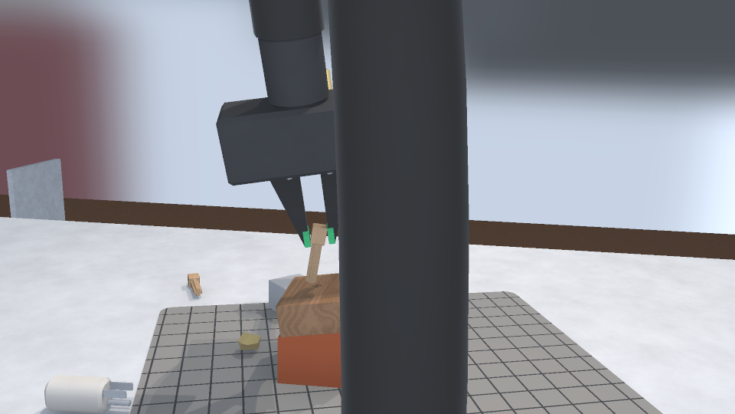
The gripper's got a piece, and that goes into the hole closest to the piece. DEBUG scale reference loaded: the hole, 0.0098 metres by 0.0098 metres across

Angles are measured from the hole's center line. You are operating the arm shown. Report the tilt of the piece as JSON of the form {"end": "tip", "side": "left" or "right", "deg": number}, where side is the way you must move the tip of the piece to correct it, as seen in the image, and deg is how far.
{"end": "tip", "side": "right", "deg": 16.7}

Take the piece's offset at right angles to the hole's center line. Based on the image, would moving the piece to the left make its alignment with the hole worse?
Yes
